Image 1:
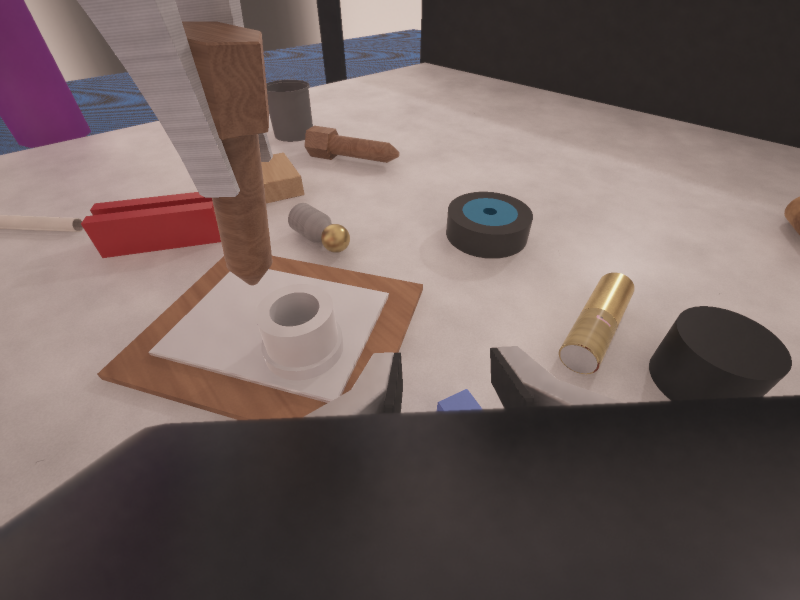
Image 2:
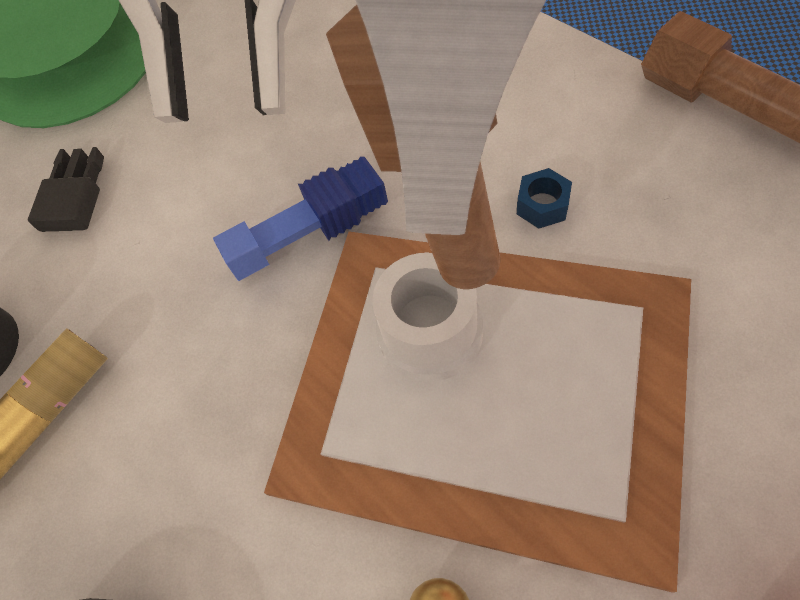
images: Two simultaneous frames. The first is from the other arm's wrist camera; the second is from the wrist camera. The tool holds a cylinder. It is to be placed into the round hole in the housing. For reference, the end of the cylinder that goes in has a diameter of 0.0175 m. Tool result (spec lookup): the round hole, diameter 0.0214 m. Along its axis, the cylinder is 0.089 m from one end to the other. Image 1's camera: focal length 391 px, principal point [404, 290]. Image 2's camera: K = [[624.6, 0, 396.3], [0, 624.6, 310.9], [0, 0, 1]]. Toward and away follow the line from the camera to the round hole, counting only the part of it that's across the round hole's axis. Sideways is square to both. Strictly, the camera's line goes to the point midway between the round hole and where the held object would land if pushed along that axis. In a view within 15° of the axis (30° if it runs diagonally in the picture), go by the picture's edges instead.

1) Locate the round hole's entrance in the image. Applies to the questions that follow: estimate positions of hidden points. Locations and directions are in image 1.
[294, 308]

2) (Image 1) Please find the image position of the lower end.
[252, 281]

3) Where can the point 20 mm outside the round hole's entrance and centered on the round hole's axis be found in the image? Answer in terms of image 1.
[285, 272]

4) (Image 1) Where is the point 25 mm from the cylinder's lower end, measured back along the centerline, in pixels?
[244, 231]

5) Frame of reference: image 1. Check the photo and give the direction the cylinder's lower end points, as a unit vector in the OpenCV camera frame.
[-0.13, 0.74, 0.66]

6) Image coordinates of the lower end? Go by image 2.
[474, 279]

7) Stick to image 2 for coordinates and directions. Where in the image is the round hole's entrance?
[424, 297]

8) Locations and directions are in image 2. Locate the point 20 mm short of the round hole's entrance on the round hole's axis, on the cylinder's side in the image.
[418, 264]

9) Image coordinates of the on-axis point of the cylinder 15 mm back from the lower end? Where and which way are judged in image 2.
[466, 253]

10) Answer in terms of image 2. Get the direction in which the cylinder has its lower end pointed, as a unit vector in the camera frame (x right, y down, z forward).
[0.25, 0.44, 0.86]

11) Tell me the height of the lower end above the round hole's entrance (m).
0.013

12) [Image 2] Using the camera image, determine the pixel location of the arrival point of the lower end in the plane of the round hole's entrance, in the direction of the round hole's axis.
[474, 300]

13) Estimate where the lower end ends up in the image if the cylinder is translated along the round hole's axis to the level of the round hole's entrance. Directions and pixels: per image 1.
[260, 304]

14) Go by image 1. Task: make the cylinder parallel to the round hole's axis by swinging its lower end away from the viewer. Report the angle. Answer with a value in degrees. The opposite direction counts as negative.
-3.5

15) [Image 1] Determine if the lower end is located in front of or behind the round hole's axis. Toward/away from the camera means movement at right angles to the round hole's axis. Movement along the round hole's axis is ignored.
Behind

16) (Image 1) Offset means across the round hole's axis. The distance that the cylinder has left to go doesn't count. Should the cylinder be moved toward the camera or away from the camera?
toward the camera

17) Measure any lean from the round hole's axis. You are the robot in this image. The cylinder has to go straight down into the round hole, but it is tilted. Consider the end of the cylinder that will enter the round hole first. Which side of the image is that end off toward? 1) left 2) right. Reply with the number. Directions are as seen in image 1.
1

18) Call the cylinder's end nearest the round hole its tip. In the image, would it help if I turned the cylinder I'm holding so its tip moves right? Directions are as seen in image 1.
Yes

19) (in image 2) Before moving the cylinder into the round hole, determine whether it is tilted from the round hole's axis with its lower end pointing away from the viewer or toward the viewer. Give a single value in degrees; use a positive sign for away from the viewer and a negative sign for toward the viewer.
-0.4
